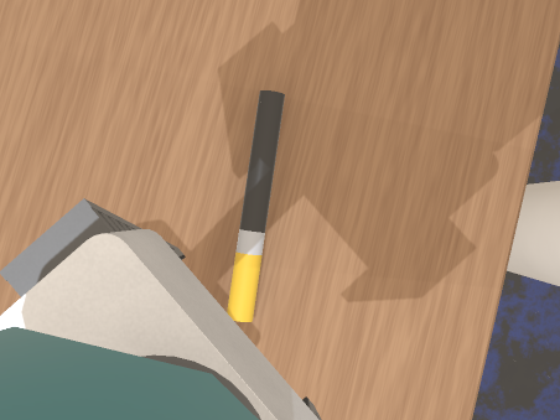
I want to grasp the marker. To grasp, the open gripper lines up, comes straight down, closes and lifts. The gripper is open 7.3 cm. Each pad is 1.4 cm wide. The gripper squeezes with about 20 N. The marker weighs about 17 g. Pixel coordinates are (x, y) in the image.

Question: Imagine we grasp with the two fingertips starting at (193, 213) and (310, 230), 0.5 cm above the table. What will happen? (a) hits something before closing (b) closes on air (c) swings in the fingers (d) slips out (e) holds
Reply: e
